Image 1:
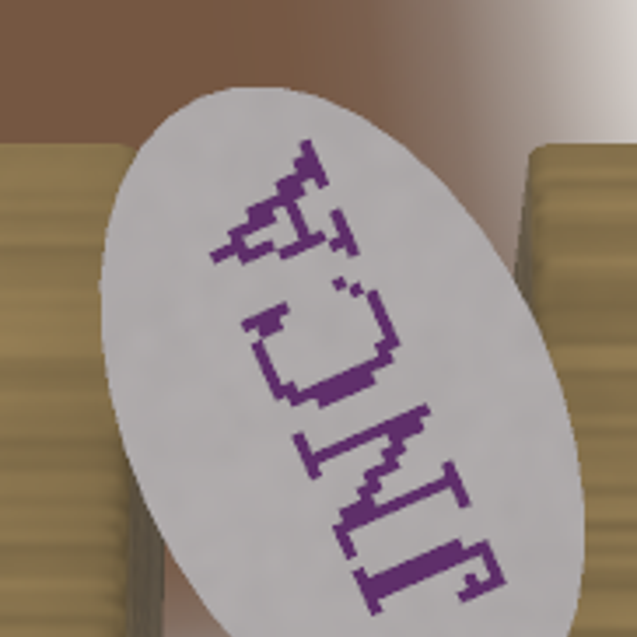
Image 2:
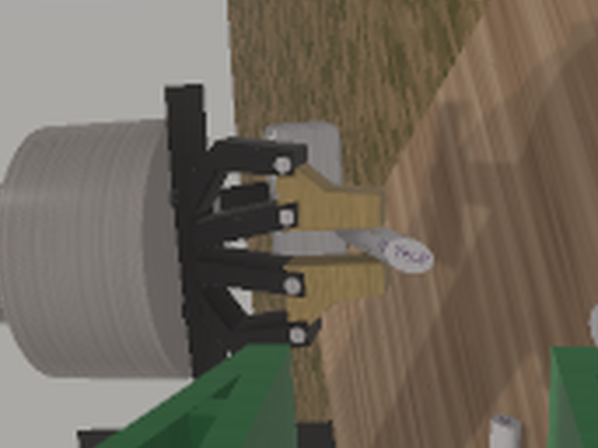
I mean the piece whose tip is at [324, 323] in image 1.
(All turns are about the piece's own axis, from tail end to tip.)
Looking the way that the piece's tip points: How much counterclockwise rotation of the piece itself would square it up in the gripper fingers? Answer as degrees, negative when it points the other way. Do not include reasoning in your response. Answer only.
-24
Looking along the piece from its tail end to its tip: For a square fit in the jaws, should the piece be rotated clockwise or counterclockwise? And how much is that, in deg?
clockwise, 24°
